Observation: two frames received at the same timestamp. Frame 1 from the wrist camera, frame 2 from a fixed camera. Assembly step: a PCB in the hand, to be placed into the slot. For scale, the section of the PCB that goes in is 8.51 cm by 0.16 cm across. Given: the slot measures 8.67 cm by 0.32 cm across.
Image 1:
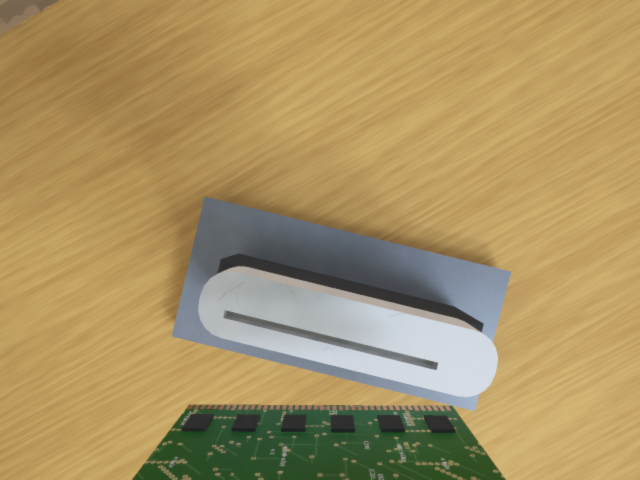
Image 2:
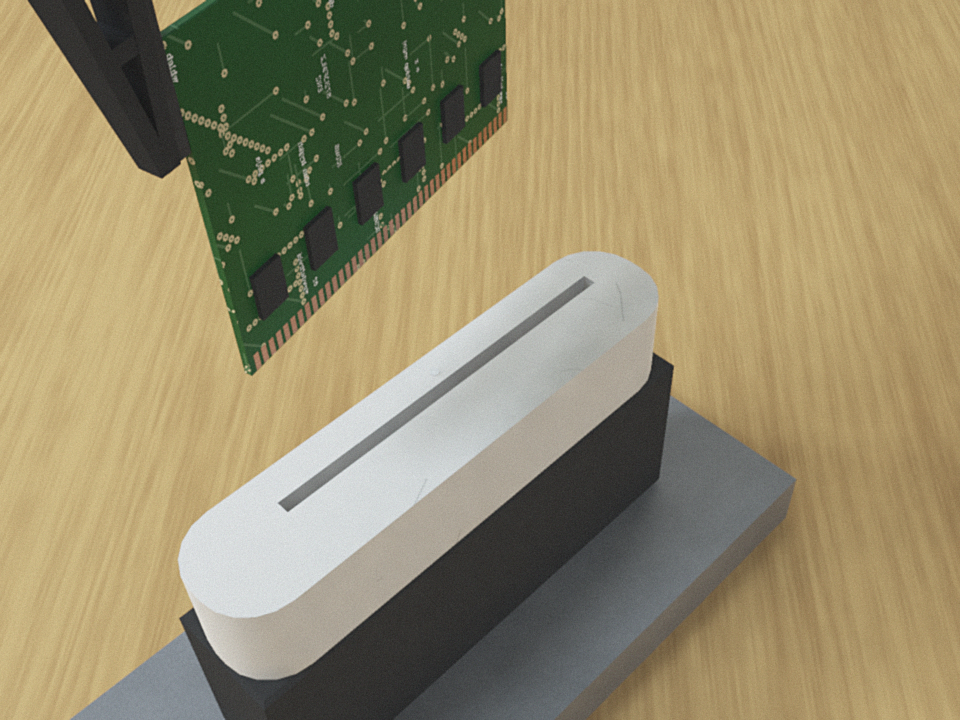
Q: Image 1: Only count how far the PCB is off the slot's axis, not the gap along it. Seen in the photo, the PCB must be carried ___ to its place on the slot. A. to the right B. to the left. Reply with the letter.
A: A
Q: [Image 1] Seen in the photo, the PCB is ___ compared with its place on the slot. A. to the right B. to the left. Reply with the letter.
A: B
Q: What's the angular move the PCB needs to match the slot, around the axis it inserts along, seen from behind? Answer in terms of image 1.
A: 13.8 degrees clockwise
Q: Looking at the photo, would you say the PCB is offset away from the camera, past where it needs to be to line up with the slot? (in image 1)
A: Yes
